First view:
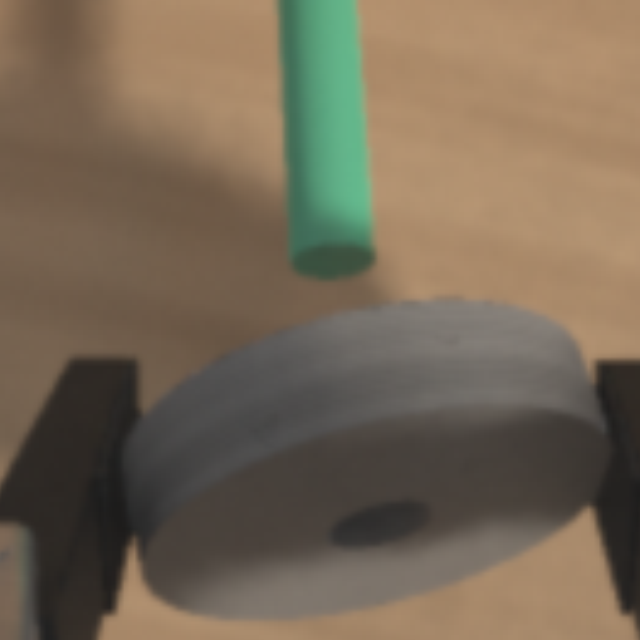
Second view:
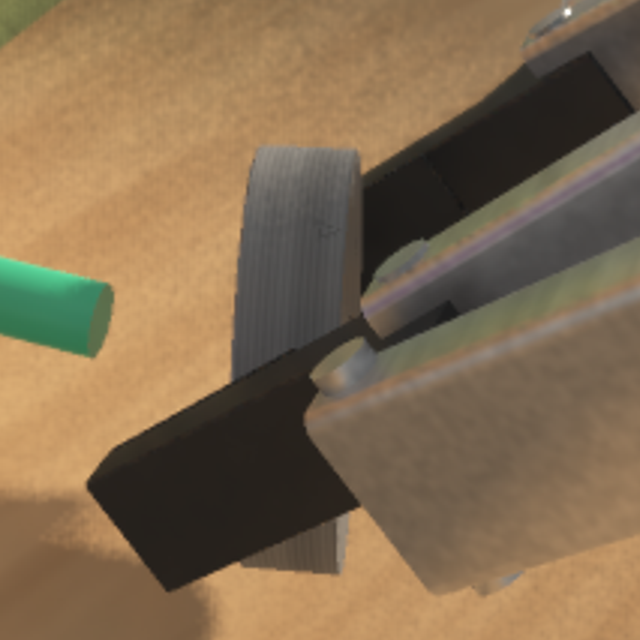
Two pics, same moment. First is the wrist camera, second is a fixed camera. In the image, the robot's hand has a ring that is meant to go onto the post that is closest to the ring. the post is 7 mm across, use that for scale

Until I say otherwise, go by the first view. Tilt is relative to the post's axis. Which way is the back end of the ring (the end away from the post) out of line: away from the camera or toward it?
Toward it
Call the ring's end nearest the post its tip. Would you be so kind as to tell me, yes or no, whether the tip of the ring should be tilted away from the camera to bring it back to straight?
No
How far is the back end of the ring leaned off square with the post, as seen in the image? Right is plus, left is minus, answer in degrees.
10°
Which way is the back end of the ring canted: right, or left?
It's canted right.
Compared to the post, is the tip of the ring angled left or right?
Left.
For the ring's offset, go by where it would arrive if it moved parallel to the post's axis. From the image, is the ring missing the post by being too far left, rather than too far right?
No
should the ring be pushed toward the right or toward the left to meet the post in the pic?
toward the left
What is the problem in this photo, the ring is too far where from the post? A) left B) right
B
